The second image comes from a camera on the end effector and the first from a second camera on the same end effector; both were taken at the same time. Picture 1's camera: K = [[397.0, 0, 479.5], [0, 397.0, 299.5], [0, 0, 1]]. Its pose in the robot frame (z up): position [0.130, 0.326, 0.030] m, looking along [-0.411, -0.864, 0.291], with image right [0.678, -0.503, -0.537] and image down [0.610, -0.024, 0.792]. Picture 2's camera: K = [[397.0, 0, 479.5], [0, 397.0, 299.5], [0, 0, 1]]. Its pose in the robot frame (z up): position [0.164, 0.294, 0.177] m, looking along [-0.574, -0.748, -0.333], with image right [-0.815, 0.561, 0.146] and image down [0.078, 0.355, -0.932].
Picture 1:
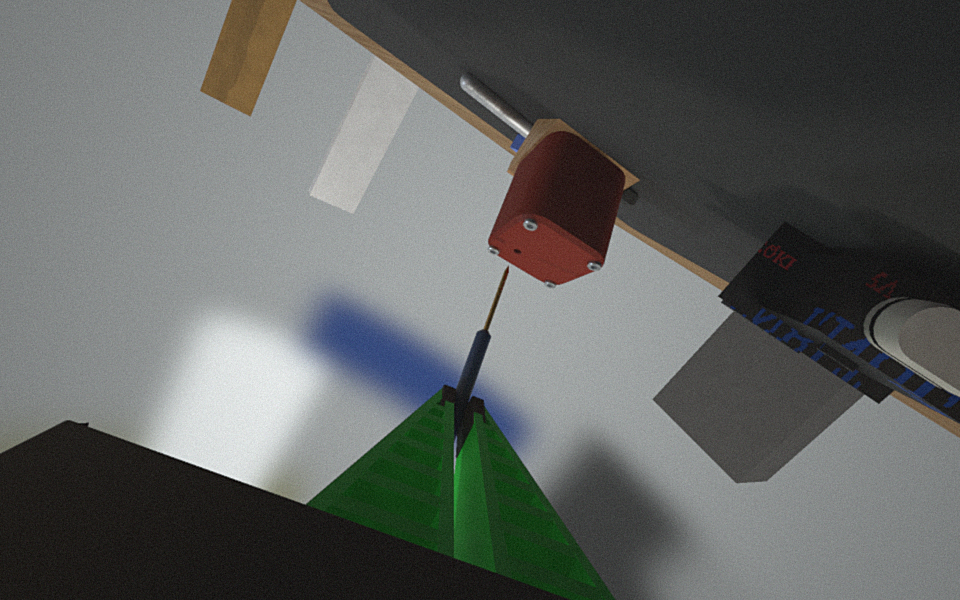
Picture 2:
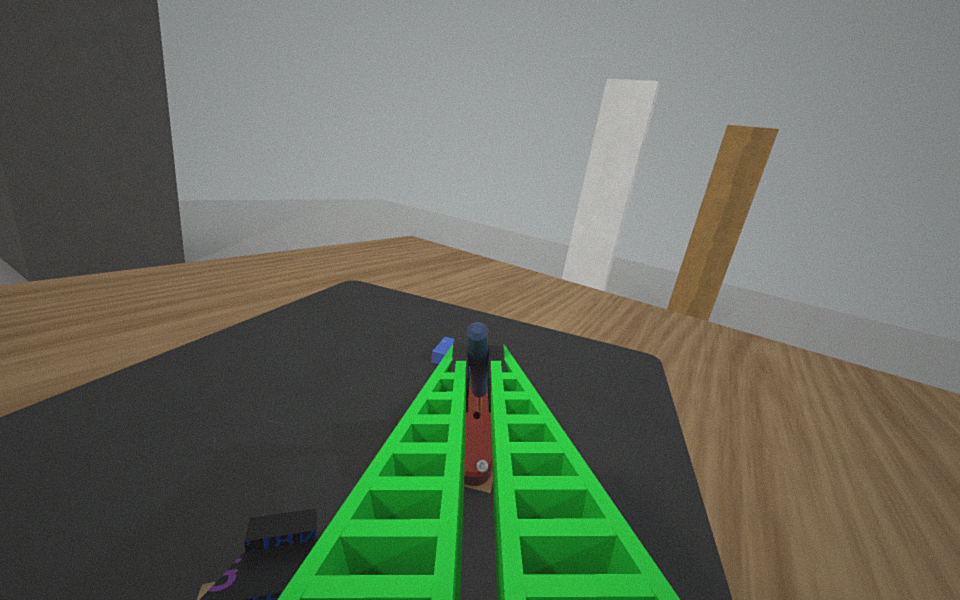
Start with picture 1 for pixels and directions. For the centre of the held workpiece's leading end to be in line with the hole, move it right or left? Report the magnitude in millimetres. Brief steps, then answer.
Tip at (508, 265), hole at (517, 251)
Gap along the axis ≈ 8.6 mm
Pushed straight in, it lands at (514, 249)
Its miss has a component of 3.4 px left
Scale that way ≈ 2.24 px/mm
Offset = 3.4 / 2.24 = 1.5 mm
Answer: Right, 1.5 mm

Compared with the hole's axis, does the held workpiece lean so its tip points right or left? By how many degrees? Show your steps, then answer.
Tip at (508, 265)
50 mm back along its center line: (470, 372)
If it were straight, that would be at (469, 371)
The difference has a component of 1.0 px right
At about 2.55 px/mm, that's 1.0 / 2.55 = 0.4 mm
Its rear end leans asin(0.4 / 50) = 0° that way
Answer: 0 degrees

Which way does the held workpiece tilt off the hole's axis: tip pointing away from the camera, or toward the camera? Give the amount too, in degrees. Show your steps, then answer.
If it were straight, the held workpiece would be seen about 62° from end-on
It's seen about 63° from end-on
Its rear end leans 63 - 62 = 1° away from the camera, so its tip points toward the camera
Answer: Toward, 1 degree
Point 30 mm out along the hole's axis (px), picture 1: (496, 310)
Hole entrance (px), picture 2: (476, 415)
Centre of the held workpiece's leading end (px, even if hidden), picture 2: (480, 412)
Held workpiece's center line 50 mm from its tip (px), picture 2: (478, 375)
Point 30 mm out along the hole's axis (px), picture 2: (476, 398)
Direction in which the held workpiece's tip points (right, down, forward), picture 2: [0.01, 0.52, 0.85]
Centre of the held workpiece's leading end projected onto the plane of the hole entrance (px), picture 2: (479, 416)

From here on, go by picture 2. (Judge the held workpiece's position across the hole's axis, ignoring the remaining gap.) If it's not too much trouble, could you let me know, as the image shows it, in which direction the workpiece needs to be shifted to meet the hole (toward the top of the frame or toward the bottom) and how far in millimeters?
Toward the top of the frame, 0.8 mm
